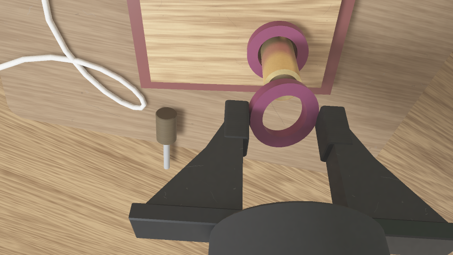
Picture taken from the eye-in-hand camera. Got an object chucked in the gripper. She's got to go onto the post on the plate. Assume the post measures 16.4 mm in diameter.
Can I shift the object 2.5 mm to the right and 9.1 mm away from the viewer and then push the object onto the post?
No. That move goes the wrong way. Tilt the object's tail end 14° to the left and 9° away from the viewer, pivoting on its leading end. Shift the object 2.5 mm to the right and 9.1 mm toward the viewer. Then slide it straight on.

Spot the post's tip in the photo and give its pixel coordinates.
(282, 87)

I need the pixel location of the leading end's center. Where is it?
(280, 110)

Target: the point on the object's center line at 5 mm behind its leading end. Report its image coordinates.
(284, 115)

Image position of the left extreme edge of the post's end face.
(267, 90)

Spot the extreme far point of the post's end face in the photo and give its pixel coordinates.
(284, 99)

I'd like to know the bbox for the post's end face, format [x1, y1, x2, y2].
[267, 74, 298, 99]

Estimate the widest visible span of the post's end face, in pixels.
31

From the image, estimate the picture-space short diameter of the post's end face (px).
25

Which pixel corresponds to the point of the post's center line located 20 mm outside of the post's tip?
(287, 115)

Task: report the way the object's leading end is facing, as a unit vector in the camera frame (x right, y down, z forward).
[-0.15, -0.47, 0.87]

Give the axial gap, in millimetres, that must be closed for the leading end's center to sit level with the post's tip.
4.4 mm

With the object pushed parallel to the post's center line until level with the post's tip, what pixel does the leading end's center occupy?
(279, 104)
